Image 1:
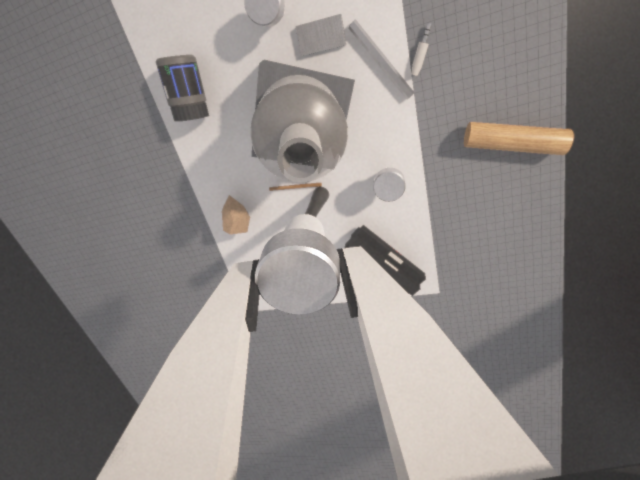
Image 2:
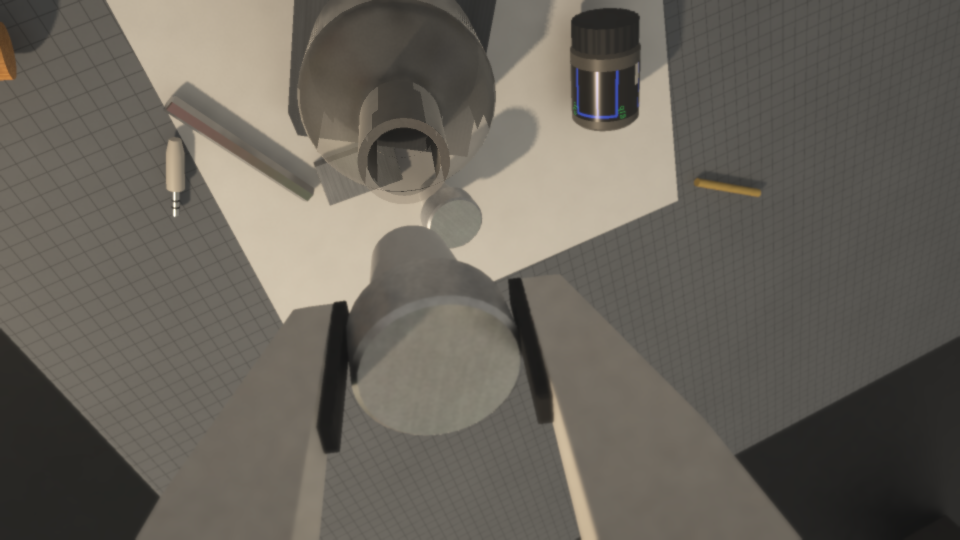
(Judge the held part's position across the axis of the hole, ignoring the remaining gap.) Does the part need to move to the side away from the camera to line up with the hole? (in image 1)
No

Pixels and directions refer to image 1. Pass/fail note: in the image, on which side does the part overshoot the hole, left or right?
Right

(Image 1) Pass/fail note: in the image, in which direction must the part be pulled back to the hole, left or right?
Left

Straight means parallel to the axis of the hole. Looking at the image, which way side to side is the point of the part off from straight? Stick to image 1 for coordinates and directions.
Right

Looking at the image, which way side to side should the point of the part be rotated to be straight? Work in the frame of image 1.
Left
